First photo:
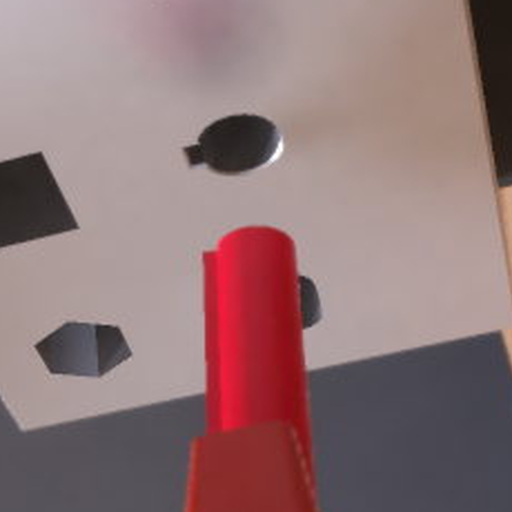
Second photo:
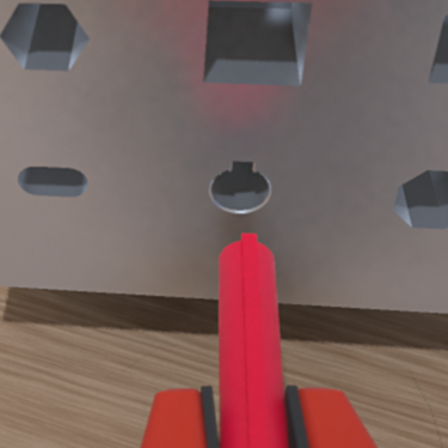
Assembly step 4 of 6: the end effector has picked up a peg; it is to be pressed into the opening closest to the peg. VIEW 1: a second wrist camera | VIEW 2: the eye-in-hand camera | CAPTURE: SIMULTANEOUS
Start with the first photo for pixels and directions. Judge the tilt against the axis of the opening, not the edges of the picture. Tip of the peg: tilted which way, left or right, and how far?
5.6° to the right

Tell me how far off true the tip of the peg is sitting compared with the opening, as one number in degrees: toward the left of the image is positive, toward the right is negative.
-5.6°

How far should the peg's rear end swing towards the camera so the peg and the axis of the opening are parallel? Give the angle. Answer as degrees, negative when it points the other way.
1.4
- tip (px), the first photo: [255, 250]
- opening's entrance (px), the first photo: [239, 145]
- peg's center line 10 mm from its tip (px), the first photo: [260, 338]
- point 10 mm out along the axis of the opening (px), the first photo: [252, 218]
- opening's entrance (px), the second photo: [240, 190]
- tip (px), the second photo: [246, 261]
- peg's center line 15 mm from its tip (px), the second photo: [249, 342]
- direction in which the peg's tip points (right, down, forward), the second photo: [0.13, -0.55, 0.82]
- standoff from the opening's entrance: 14 mm
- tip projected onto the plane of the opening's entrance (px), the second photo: [243, 190]
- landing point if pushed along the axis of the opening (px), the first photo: [236, 143]
